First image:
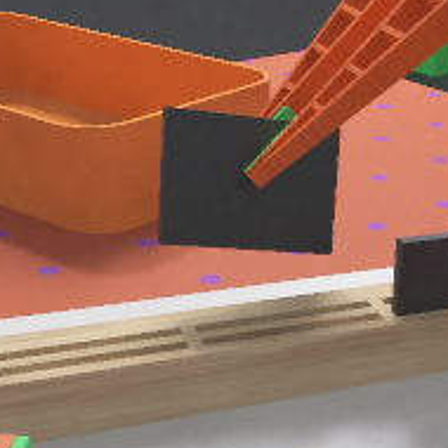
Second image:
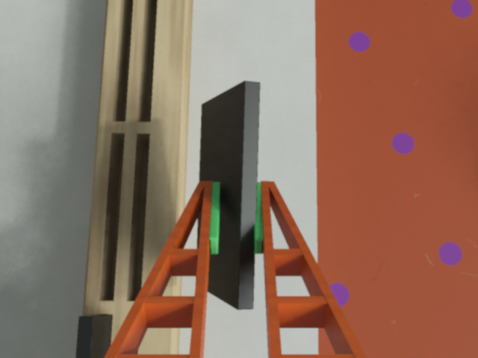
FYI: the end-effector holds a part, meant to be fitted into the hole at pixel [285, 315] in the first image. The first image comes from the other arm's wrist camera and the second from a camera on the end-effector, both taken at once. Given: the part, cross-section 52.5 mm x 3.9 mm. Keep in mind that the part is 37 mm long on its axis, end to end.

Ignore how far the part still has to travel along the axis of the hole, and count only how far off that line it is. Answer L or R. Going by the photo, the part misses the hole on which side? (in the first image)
L
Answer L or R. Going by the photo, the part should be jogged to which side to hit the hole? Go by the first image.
R
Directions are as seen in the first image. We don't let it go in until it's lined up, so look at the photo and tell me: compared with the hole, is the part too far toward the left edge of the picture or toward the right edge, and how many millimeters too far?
Toward the left edge, 11 mm
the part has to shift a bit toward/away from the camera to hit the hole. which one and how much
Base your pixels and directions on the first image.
toward, 19 mm
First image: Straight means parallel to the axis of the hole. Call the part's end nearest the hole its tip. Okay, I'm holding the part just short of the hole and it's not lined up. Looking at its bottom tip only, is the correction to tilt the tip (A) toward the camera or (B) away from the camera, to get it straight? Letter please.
B
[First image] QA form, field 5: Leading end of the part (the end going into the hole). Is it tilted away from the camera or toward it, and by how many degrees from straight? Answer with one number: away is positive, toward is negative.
-22°
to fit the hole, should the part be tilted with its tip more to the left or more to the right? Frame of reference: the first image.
right
